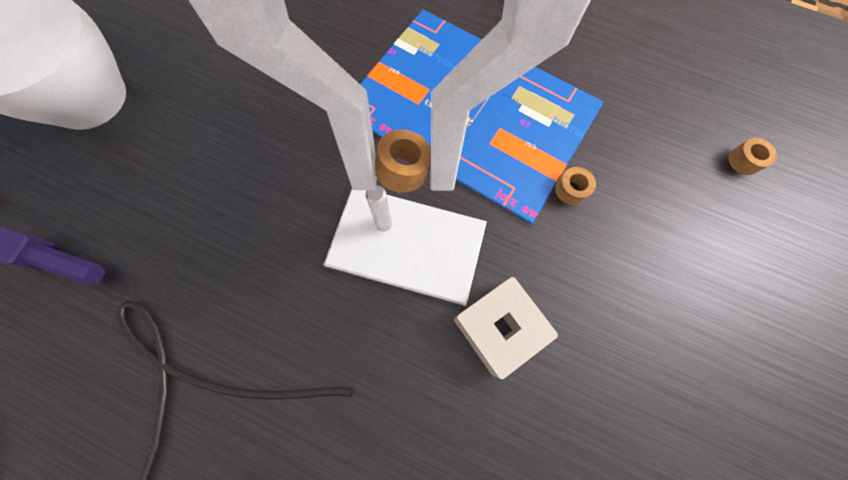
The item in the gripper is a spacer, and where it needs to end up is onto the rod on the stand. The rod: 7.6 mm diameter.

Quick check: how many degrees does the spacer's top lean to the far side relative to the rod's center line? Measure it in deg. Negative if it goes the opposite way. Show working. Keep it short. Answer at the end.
Leading end at [400, 170]
10 mm back along its center line: [406, 149]
If it were straight, that would be at [398, 153]
The difference has a component of 3.1 px to the far side
At about 3.29 px/mm, that's 3.1 / 3.29 = 0.9 mm
Its top leans asin(0.9 / 10) = 5° that way, so its leading end points to the near side
Answer: 5
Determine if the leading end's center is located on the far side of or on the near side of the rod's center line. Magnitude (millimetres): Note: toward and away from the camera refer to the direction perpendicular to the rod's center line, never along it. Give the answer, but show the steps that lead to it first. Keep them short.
Leading end at [400, 170], rod at [375, 193]
Gap along the axis ≈ 22.7 mm
Pushed straight on, it lands at [403, 200]
Its miss has a component of 12.1 px to the near side
Scale that way ≈ 2.58 px/mm
Offset = 12.1 / 2.58 = 4.7 mm
Answer: Near side, 4.7 mm
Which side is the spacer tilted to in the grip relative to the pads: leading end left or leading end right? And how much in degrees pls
Left, 13°
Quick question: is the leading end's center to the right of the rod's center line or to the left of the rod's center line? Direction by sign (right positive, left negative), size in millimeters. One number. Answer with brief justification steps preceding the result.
Leading end at [400, 170], rod at [375, 193]
Gap along the axis ≈ 22.7 mm
Pushed straight on, it lands at [403, 200]
Its miss has a component of 25.9 px right
Scale that way ≈ 2.8 px/mm
Offset = 25.9 / 2.8 = 9.2 mm
Answer: 9.2
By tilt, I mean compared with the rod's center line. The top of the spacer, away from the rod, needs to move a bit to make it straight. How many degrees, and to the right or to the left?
13° to the left
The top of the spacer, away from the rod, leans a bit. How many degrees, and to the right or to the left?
13° to the right
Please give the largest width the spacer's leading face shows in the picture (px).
52 px
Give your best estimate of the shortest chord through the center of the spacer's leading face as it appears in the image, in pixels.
42 px
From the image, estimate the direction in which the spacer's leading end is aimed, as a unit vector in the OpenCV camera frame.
[-0.22, 0.41, 0.89]
